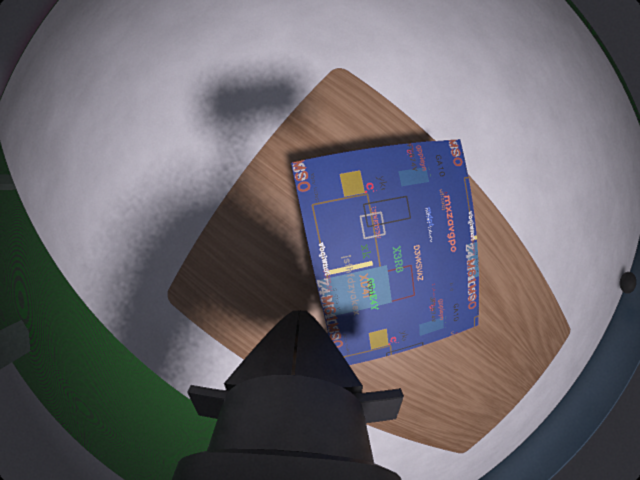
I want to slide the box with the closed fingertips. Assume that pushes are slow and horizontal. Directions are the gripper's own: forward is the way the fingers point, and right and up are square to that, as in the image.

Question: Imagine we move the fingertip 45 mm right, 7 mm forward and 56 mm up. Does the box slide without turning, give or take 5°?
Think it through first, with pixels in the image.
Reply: The push goes from (300, 318) to (366, 238).
In the image, it goes mostly up.
The center of mass is at (394, 251).
The push's line passes left of the center of mass.
Pushing up, left of the center of mass, turns it clockwise.
Answer: No.

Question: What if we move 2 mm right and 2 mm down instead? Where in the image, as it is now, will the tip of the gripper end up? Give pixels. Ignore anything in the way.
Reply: (302, 320)
